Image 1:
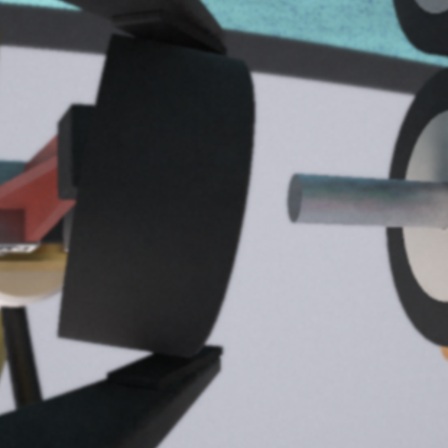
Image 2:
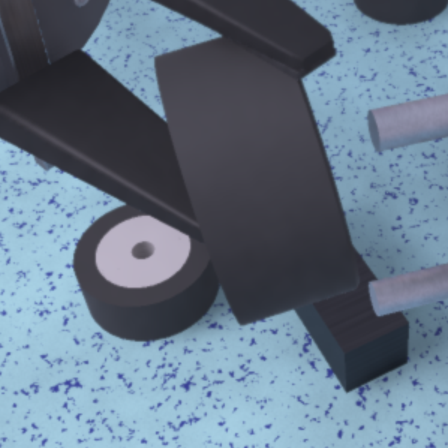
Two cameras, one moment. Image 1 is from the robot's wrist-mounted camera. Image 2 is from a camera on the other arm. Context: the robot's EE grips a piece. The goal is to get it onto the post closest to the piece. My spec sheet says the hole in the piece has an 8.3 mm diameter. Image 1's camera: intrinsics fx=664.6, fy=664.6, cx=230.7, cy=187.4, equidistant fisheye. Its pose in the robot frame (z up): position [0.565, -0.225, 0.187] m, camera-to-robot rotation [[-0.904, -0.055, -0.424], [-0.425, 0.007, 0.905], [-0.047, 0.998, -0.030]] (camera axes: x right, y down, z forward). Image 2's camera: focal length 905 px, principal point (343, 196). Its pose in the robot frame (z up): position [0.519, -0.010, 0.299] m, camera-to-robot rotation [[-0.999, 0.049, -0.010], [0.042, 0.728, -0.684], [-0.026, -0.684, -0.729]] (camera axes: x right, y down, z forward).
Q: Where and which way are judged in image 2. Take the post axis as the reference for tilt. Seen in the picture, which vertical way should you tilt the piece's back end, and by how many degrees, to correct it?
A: Up, 5.2°

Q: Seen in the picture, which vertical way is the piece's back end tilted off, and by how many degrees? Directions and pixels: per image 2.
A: Down, 5.2°

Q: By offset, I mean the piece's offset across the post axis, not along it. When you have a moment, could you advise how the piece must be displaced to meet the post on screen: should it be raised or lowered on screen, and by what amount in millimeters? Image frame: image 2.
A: Raised, 2 mm

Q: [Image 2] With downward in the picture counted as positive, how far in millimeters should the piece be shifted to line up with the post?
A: -2 mm

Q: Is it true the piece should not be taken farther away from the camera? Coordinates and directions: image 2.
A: No

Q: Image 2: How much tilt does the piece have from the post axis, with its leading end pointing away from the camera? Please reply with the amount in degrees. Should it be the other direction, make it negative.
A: -5.1
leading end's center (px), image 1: (213, 208)
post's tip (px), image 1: (294, 198)
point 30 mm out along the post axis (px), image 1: (104, 188)
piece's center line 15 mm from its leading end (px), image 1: (122, 192)
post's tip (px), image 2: (373, 131)
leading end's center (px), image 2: (317, 155)
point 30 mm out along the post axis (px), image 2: (214, 165)
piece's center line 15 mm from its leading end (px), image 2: (236, 180)
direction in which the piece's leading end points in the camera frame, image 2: [0.95, -0.30, 0.07]
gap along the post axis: 12 mm
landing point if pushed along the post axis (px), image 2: (382, 141)
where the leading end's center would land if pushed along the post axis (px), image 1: (284, 211)

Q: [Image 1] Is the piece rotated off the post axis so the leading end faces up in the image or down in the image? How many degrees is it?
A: down, 7.3°

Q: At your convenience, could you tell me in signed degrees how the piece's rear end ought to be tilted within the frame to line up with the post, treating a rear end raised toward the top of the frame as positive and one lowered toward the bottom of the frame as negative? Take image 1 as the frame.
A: -7.3°

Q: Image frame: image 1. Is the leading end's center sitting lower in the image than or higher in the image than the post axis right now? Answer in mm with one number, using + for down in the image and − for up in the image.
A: 2

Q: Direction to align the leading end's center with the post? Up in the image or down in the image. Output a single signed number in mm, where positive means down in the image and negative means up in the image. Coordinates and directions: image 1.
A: -2
